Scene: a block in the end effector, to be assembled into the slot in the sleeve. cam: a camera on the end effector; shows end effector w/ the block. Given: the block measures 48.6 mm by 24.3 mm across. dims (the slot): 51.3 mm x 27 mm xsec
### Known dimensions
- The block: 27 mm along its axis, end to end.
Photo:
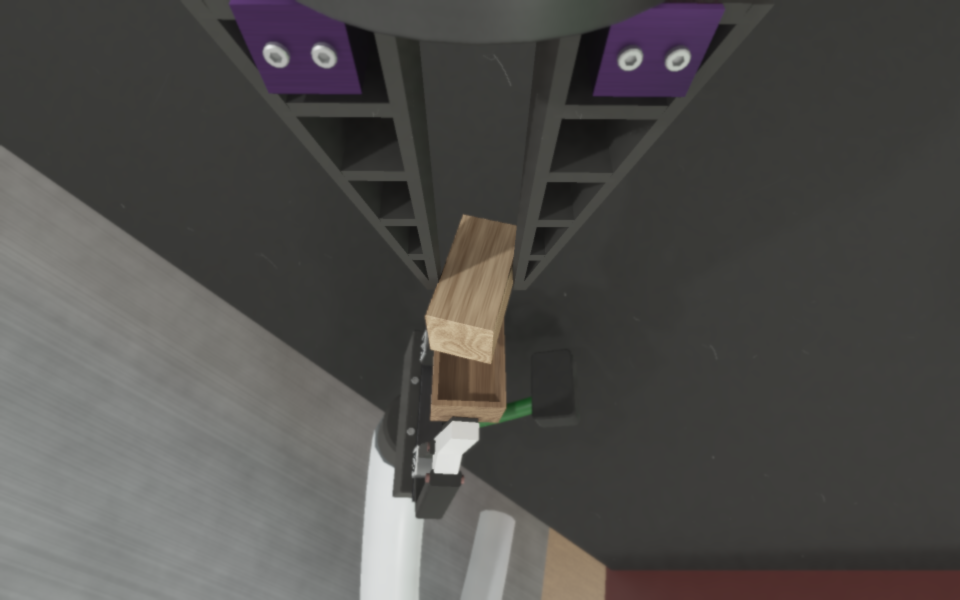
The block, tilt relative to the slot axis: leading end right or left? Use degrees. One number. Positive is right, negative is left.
6

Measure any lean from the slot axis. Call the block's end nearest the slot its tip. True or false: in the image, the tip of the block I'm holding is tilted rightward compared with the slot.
True

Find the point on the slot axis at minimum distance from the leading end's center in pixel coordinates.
(475, 321)

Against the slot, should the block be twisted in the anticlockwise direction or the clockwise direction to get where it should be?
anticlockwise

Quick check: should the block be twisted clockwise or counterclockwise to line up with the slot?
counterclockwise

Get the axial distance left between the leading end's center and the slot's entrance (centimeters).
2.41 cm

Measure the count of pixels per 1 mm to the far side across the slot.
2.0

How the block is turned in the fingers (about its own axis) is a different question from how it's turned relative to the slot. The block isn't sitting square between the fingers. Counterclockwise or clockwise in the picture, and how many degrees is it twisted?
Clockwise, 15°

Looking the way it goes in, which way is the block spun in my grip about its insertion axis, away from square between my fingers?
Clockwise

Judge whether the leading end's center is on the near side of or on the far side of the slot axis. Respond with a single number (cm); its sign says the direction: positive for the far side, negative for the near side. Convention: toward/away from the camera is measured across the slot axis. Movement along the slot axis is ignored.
0.75

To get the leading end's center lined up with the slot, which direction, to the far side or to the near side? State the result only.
Near side

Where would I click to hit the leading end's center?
(476, 305)

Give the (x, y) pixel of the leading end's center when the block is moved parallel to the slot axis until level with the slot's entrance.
(471, 330)

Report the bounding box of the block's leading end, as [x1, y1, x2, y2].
[432, 255, 516, 363]

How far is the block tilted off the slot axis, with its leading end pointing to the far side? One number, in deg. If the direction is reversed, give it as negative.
-1

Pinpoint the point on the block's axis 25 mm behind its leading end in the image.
(477, 270)
